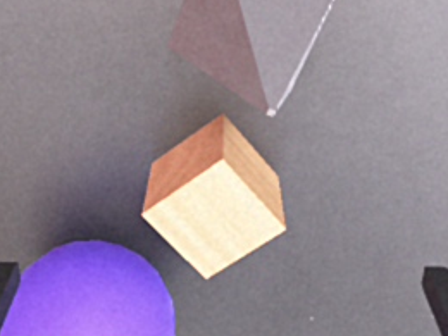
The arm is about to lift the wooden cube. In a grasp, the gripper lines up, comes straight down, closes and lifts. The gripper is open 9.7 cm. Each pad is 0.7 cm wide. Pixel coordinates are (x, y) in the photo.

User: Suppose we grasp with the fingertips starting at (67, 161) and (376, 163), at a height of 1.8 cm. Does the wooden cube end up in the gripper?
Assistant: No.
